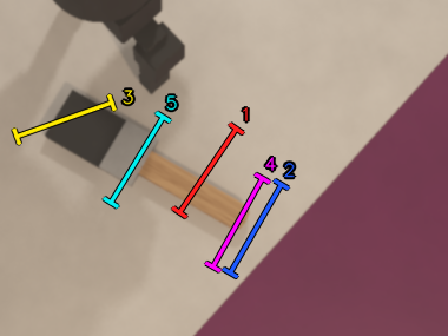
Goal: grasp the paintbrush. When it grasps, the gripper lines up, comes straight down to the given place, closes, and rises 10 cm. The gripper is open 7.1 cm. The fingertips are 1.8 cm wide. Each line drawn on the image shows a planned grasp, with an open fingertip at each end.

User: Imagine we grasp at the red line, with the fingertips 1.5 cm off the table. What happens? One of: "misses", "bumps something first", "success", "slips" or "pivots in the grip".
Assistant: misses
